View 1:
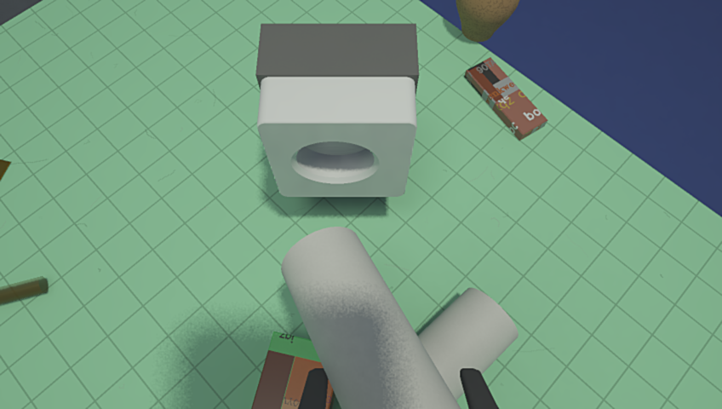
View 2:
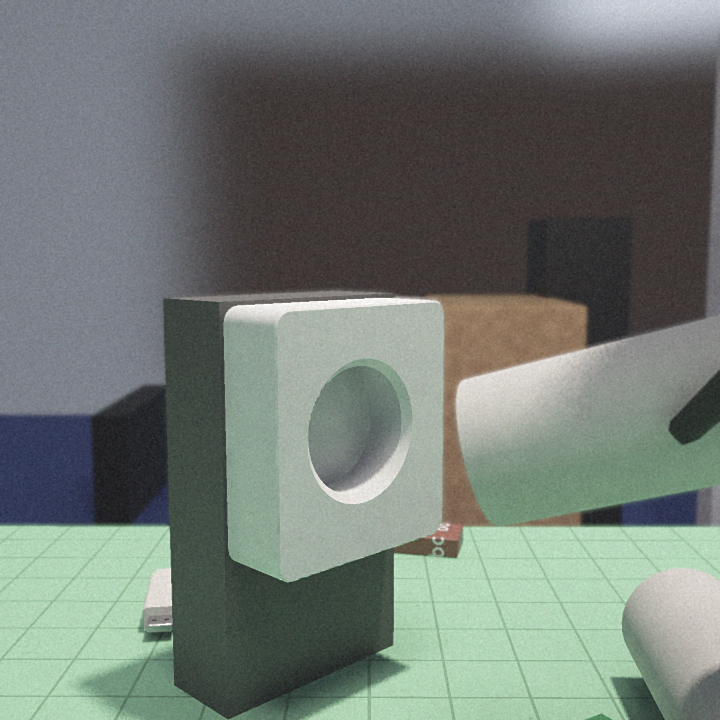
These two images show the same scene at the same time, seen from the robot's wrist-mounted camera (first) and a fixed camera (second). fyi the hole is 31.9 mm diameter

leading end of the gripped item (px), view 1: [321, 256]
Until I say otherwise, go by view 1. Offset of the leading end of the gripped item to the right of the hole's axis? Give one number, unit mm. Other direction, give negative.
-4
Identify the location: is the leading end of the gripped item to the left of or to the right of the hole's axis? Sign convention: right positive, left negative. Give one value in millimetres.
-4
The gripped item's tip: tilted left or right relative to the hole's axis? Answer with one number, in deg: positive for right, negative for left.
-24
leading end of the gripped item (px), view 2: [482, 452]
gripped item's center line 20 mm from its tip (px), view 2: [577, 431]
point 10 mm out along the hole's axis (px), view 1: [334, 186]
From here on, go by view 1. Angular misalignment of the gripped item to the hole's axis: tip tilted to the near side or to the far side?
far side
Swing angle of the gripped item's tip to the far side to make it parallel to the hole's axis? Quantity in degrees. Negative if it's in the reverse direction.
-20
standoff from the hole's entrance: 40 mm
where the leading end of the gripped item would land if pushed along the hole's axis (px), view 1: [324, 161]
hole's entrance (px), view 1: [335, 164]
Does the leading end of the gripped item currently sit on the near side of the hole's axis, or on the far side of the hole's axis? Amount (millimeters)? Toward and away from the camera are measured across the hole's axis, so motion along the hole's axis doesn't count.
2 mm to the near side
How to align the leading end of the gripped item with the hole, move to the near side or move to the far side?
far side
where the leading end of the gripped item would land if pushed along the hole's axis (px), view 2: [350, 425]
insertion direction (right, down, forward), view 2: [-0.70, -0.09, 0.71]
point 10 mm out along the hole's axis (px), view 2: [392, 437]
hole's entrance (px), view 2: [362, 431]
